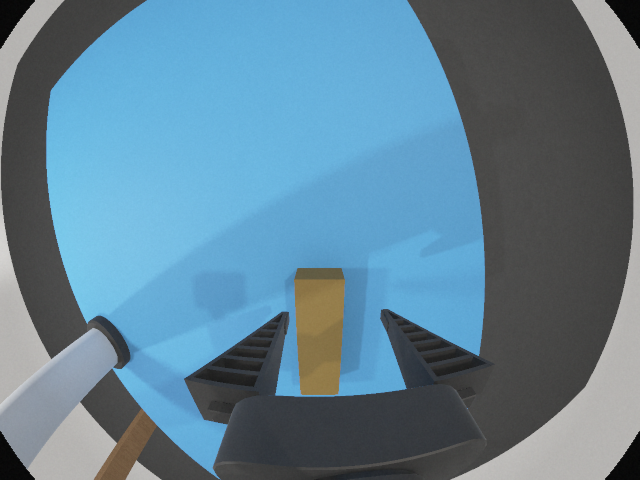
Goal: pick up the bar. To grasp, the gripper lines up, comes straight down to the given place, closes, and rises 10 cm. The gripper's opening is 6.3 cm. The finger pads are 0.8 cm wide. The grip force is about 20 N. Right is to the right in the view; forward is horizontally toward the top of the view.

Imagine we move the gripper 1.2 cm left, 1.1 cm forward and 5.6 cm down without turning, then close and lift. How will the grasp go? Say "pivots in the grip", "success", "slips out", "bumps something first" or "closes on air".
success

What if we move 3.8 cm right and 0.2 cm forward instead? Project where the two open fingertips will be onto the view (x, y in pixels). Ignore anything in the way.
[344, 314] and [429, 308]

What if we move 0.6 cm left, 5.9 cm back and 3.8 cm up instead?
[280, 412] and [372, 410]
